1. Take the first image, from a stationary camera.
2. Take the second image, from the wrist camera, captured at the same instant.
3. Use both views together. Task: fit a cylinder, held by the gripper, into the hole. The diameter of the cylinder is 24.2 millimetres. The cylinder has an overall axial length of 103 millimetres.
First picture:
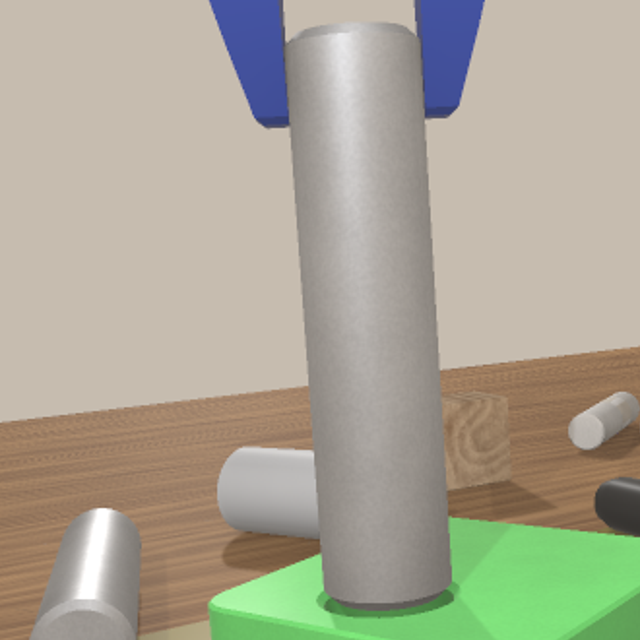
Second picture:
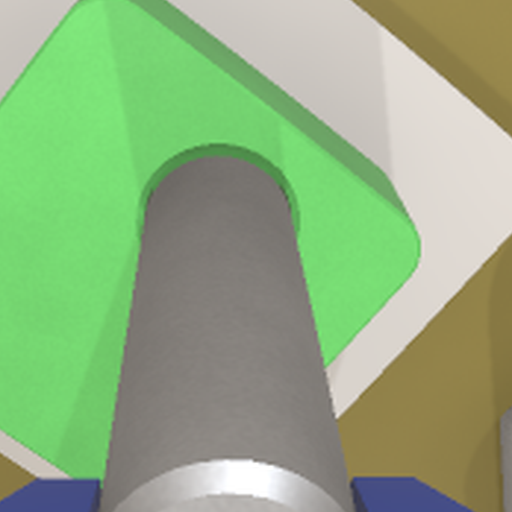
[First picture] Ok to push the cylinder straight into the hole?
Yes. It's lined up and straight, so slide it straight in.
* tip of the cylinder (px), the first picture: (388, 593)
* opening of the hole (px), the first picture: (388, 594)
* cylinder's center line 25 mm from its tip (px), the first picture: (380, 463)
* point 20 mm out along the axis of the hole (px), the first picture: (381, 490)
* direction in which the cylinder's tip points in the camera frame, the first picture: [0.06, 0.99, 0.13]
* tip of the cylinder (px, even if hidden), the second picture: (218, 222)
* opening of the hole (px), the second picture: (218, 222)
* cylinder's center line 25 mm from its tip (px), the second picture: (219, 275)
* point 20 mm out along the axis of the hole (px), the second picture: (219, 263)
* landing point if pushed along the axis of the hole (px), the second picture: (218, 222)
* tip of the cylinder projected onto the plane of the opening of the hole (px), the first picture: (388, 594)
